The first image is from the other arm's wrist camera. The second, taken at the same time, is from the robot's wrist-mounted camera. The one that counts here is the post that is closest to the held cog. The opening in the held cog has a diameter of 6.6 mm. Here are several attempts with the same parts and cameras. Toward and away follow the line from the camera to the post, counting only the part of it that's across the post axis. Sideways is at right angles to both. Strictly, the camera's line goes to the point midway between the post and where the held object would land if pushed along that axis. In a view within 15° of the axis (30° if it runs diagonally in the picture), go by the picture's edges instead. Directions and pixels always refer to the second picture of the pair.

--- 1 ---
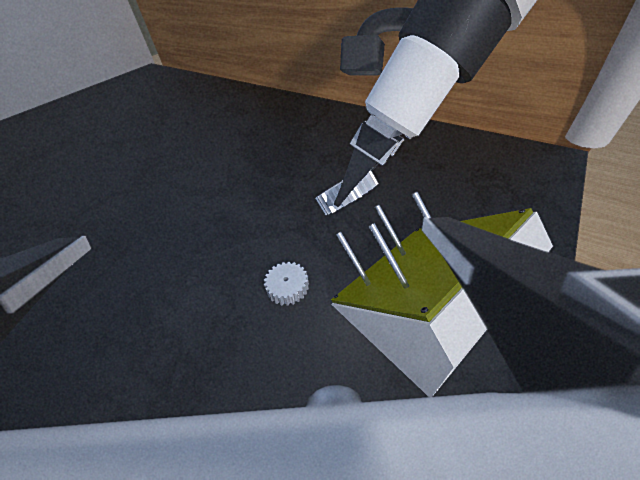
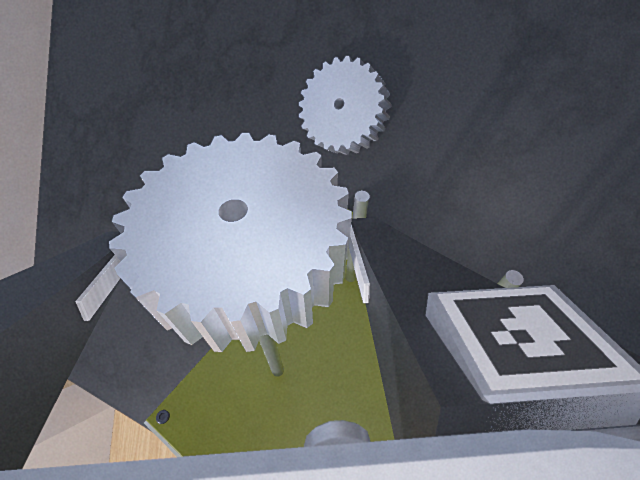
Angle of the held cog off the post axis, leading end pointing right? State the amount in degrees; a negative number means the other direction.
0
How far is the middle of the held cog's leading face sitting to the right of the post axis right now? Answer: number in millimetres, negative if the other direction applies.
+2.1
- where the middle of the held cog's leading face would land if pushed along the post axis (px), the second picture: [260, 299]

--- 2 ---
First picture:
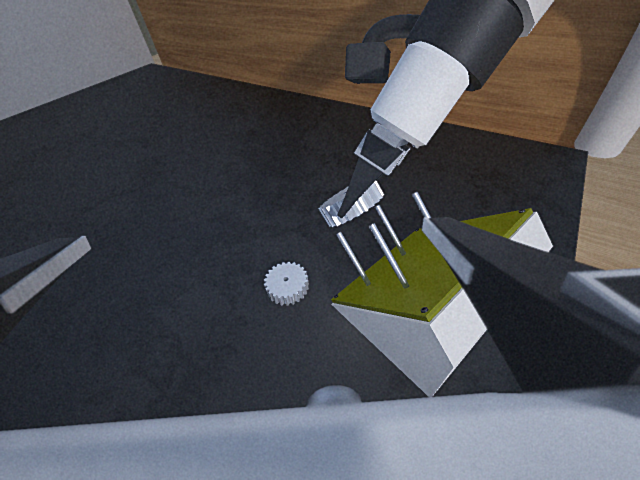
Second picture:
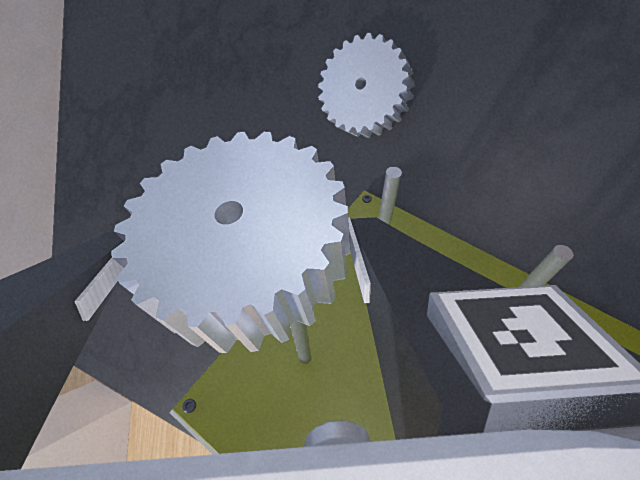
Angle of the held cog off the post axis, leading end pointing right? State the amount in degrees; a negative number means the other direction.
+5
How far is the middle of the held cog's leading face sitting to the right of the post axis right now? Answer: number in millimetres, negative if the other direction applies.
-8.0
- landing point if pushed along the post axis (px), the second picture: [261, 285]

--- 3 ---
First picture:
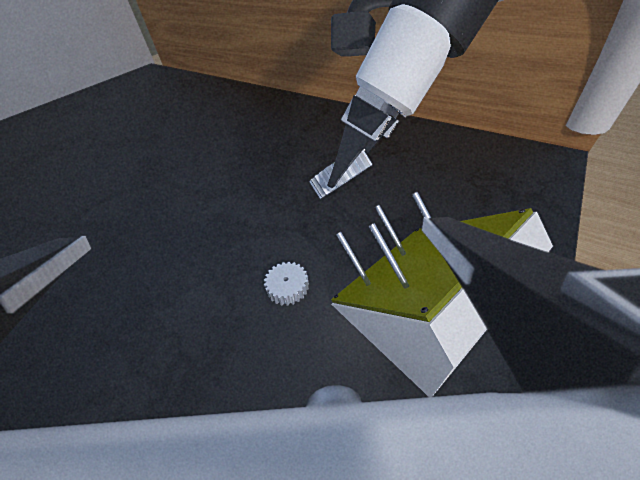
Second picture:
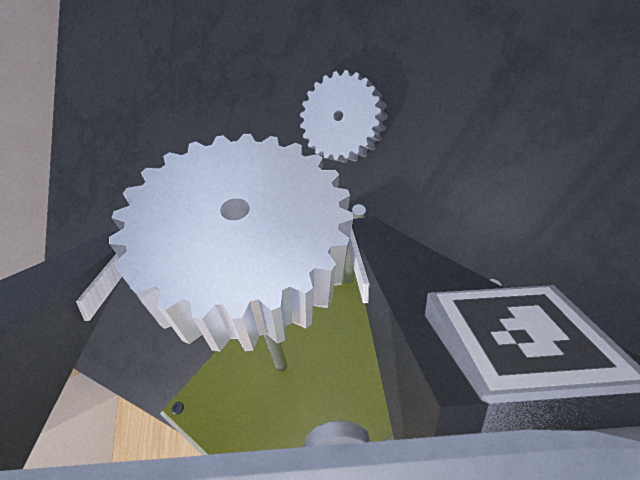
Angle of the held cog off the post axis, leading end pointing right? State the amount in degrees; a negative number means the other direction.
-2
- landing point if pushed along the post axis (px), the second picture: [265, 314]

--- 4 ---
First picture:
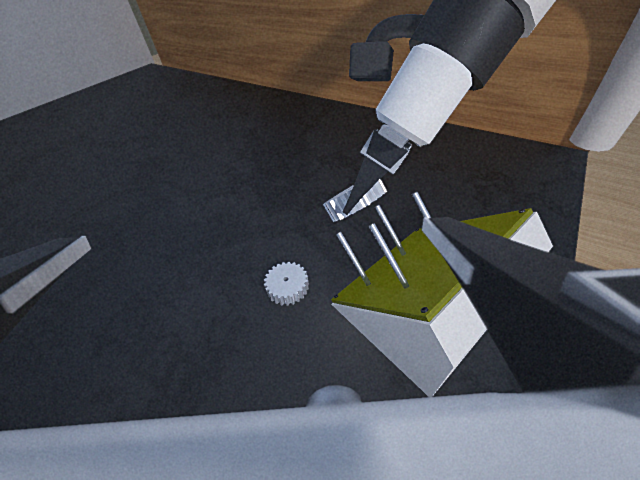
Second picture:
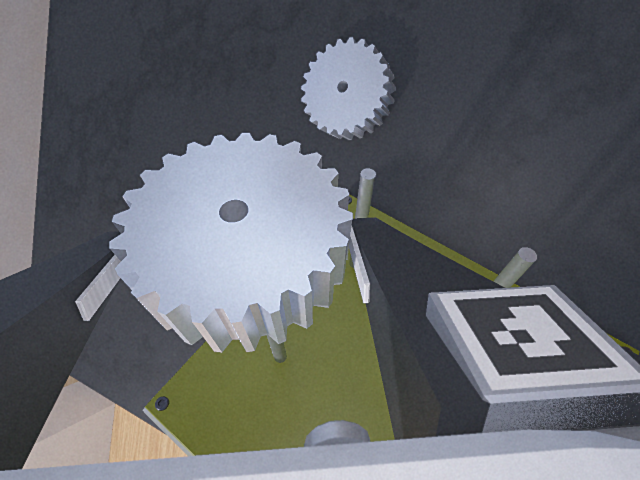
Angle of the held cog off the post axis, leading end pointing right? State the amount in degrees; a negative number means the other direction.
0
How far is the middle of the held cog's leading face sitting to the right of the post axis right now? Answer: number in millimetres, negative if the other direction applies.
-0.9
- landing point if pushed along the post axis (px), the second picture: [257, 287]

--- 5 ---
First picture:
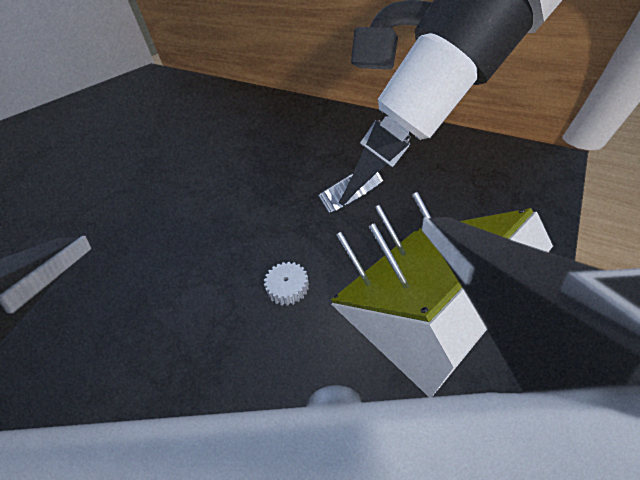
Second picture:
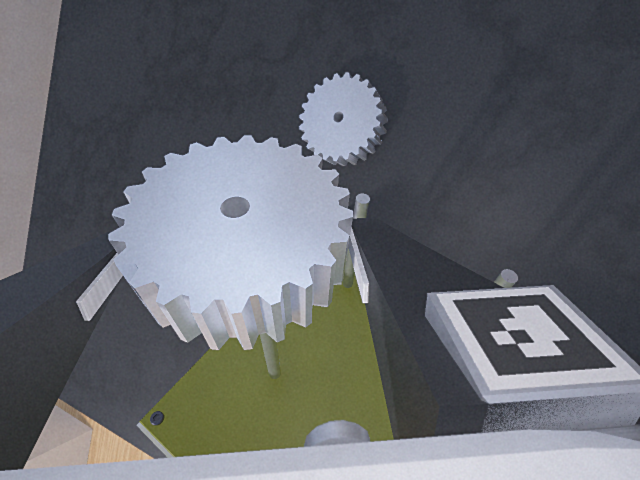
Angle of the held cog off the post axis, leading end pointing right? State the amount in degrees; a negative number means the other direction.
0
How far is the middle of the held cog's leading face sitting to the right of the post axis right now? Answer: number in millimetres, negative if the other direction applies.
-1.9
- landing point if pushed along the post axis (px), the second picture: [256, 305]

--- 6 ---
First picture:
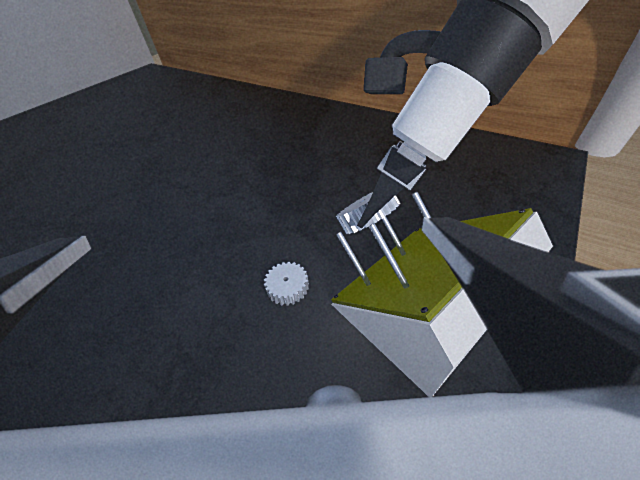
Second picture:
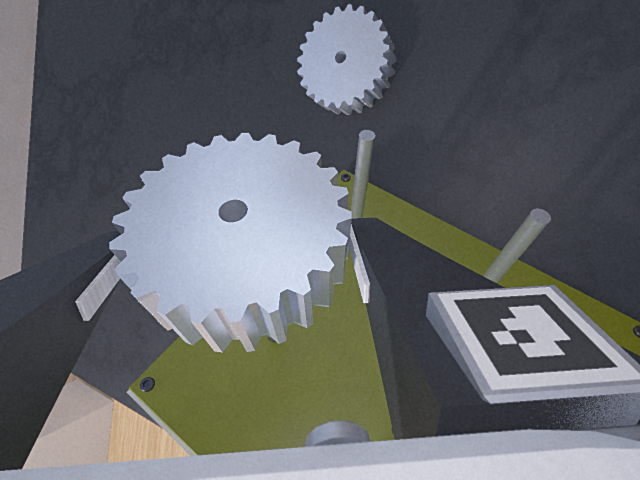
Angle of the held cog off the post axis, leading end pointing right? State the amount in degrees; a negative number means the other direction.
+1
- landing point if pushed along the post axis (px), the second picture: [249, 262]
